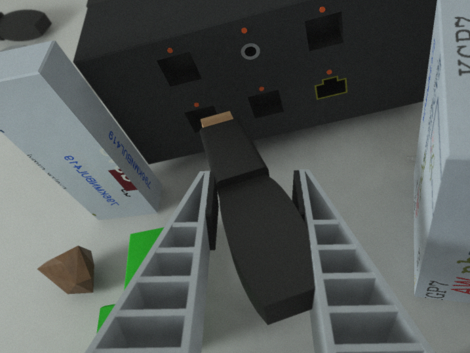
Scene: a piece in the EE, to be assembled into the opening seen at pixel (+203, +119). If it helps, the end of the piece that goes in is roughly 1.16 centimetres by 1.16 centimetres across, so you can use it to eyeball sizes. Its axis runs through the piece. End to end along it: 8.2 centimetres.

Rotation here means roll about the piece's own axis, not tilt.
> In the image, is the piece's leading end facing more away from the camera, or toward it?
Away
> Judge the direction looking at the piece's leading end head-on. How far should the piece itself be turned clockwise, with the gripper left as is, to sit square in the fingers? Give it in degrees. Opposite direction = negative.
-7
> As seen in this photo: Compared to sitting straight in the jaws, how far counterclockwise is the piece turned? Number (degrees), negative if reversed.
7
